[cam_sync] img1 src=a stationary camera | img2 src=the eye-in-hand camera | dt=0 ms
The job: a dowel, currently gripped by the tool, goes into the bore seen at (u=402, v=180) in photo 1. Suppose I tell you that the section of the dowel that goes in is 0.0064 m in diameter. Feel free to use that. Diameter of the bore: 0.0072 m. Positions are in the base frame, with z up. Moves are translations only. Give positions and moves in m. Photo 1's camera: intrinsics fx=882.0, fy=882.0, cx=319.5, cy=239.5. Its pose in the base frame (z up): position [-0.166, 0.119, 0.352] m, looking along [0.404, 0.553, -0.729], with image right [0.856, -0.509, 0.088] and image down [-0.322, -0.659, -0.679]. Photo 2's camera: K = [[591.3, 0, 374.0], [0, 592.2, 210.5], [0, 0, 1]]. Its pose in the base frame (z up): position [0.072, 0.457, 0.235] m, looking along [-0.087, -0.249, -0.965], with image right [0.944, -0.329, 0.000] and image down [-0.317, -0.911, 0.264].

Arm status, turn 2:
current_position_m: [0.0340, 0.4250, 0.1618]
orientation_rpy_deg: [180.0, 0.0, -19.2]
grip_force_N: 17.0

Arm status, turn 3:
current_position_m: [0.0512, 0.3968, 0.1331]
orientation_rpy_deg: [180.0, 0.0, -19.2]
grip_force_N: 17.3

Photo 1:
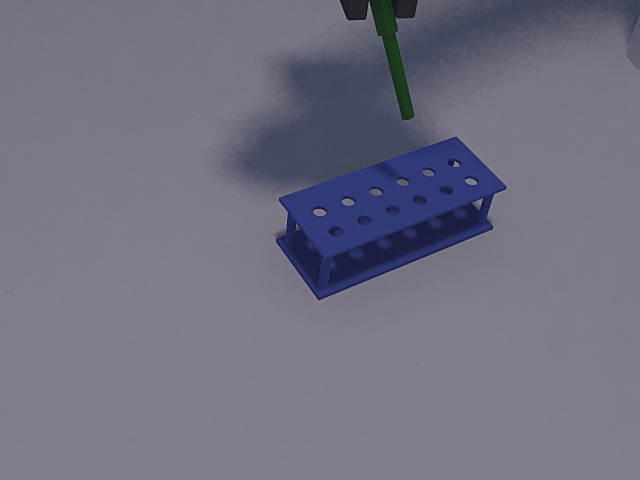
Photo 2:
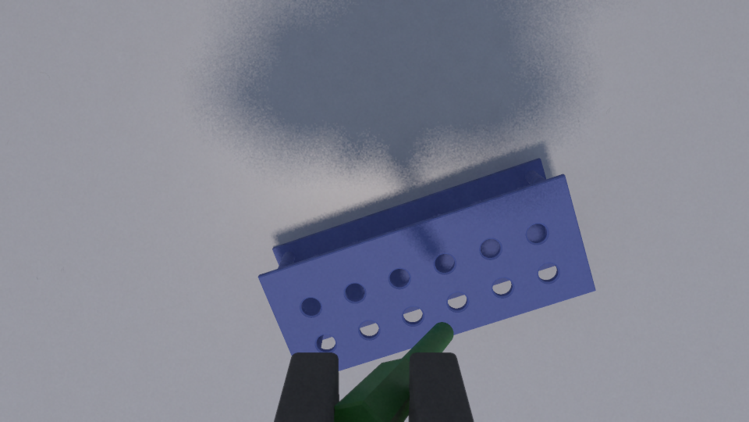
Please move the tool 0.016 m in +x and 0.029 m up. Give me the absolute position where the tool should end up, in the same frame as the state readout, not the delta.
[0.0672, 0.3968, 0.1621]
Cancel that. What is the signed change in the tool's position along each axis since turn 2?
[0.0172, -0.0282, -0.0287]
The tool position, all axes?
[0.0512, 0.3968, 0.1331]
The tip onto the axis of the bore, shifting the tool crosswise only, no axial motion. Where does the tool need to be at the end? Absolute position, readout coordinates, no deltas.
[0.0580, 0.3982, 0.1331]
